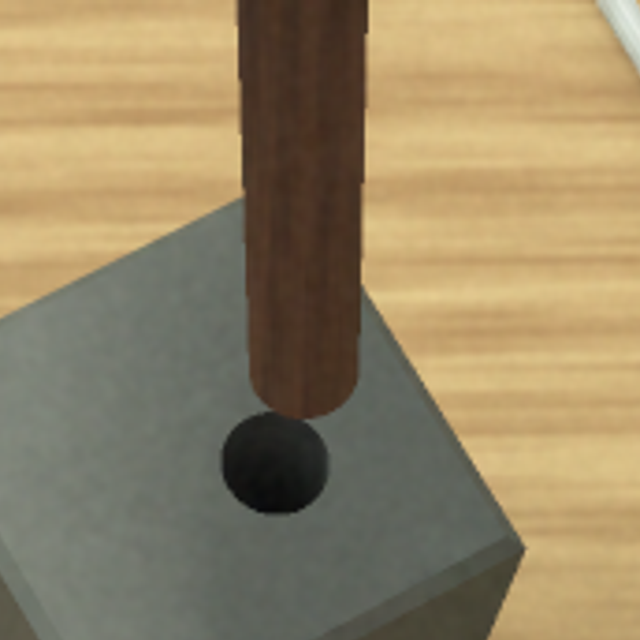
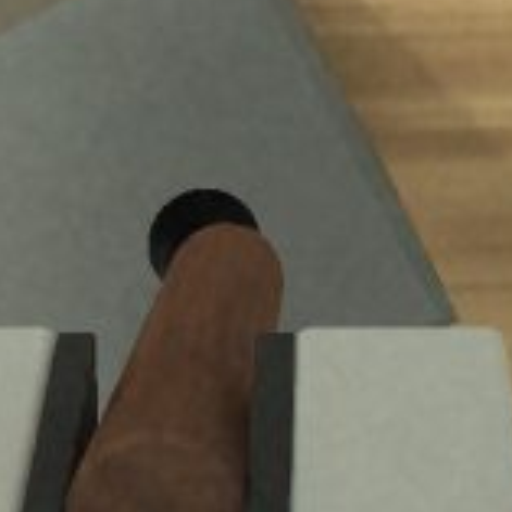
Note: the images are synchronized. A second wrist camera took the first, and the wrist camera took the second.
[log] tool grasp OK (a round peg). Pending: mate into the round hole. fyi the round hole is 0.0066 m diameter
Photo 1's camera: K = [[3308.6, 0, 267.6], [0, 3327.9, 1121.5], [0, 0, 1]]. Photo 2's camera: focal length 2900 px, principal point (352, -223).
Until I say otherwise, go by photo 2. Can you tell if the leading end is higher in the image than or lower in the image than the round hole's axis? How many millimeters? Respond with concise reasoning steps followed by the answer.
Leading end at (226, 280), round hole at (204, 244)
Gap along the axis ≈ 10.9 mm
Pushed straight in, it lands at (216, 232)
Its miss has a component of 11.9 px up in the image
Scale that way ≈ 16.91 px/mm
Offset = 11.9 / 16.91 = 0.7 mm
=> higher, 0.7 mm
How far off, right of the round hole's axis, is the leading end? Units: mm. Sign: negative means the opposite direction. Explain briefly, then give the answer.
Leading end at (226, 280), round hole at (204, 244)
Gap along the axis ≈ 10.9 mm
Pushed straight in, it lands at (216, 232)
Its miss has a component of 12.1 px right
Scale that way ≈ 17.21 px/mm
Offset = 12.1 / 17.21 = 0.7 mm
=> 0.7
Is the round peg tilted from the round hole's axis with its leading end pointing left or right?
right
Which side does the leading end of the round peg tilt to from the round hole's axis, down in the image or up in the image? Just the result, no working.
down
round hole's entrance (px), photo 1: (275, 463)
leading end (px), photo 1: (304, 373)
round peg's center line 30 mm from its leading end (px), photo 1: (302, 41)
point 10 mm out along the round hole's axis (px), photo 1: (291, 392)
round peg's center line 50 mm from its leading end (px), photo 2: (167, 475)
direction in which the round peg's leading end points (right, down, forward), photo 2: [0.00, 0.03, 1.00]
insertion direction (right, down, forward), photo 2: [-0.09, -0.09, 0.99]
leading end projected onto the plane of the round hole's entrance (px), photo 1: (286, 452)
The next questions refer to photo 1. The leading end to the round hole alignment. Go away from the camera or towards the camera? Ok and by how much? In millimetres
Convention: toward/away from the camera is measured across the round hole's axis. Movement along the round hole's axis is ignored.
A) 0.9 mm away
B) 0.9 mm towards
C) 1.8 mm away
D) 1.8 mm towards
B
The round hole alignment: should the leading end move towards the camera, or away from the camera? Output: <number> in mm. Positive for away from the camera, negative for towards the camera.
-0.9
